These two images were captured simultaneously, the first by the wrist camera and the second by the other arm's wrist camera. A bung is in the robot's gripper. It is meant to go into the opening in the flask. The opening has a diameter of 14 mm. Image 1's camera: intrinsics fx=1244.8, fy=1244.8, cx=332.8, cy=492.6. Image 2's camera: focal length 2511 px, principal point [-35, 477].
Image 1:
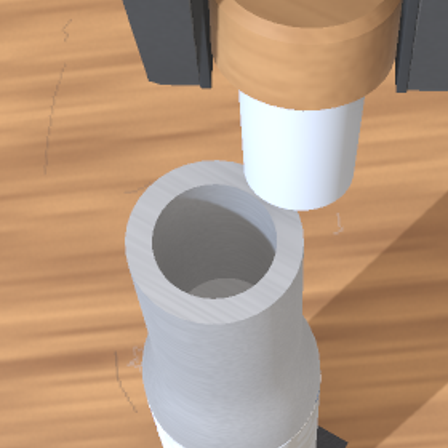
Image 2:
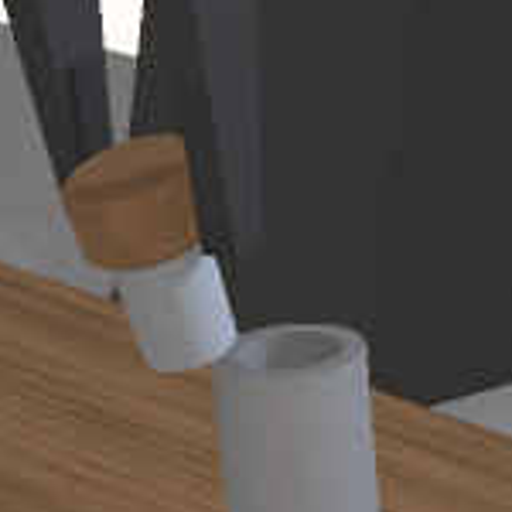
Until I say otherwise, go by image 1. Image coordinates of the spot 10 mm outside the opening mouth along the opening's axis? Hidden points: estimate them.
[209, 198]
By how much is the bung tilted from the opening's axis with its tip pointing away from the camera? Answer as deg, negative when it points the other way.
-14
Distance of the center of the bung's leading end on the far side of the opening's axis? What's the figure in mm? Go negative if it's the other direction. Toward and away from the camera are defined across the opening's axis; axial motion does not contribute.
7.6
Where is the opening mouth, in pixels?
[214, 240]
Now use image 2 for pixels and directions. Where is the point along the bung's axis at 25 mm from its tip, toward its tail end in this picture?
[133, 180]
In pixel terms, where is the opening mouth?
[288, 350]
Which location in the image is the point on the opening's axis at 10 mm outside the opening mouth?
[281, 277]
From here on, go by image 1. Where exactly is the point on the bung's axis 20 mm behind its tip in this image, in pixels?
[304, 24]
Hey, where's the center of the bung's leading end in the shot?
[299, 168]
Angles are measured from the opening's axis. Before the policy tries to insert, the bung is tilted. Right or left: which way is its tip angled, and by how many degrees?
Left, 2 degrees
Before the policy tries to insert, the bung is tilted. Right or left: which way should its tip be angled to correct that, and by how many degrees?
Right, 2 degrees
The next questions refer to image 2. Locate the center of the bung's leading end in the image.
[190, 345]
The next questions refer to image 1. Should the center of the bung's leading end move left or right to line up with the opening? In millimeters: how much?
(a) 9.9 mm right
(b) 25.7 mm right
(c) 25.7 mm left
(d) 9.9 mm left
d
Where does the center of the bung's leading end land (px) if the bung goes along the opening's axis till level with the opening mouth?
[298, 175]
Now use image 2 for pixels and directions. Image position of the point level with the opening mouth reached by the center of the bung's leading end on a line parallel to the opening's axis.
[192, 358]
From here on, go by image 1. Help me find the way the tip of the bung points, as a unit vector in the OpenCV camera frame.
[-0.05, 0.48, 0.88]
